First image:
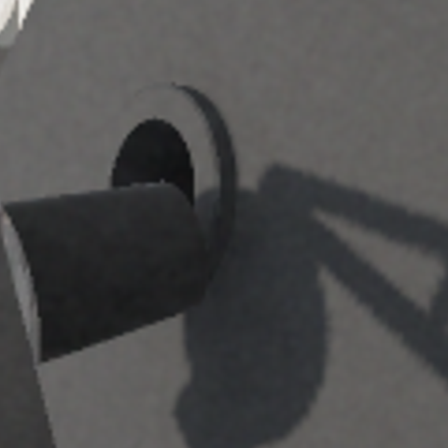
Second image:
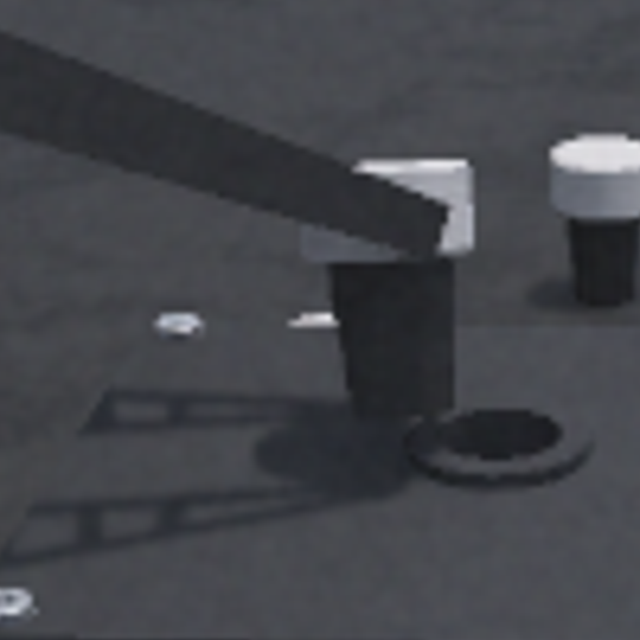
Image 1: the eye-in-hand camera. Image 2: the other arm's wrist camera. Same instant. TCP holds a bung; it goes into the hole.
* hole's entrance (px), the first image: (149, 195)
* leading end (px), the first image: (175, 246)
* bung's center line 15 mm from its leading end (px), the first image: (46, 277)
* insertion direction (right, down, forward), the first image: [0.89, 0.11, 0.45]
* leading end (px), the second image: (403, 412)
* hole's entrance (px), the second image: (499, 433)
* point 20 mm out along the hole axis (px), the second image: (492, 295)
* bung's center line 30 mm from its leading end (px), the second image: (382, 185)
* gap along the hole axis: 4.3 mm
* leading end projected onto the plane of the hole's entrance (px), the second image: (405, 441)
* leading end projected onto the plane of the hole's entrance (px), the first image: (208, 247)

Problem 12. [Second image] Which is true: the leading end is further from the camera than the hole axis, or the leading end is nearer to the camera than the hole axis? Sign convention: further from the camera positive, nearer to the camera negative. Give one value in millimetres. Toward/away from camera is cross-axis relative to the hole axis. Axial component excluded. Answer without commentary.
-1.3

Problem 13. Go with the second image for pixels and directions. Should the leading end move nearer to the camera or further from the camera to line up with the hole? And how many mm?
further, 1.3 mm

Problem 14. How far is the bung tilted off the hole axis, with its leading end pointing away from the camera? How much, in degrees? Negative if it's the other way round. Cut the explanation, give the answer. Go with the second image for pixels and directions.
-17

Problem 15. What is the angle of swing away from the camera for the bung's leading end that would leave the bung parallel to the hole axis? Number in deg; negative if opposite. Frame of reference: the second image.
+17

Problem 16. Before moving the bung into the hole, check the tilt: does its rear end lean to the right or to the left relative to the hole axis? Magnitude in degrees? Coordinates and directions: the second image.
left, 1°

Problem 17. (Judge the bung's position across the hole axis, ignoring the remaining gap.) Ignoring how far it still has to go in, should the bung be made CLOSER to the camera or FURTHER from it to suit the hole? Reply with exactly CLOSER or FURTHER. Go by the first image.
FURTHER

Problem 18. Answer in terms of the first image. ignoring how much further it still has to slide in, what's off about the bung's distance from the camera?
it's too close
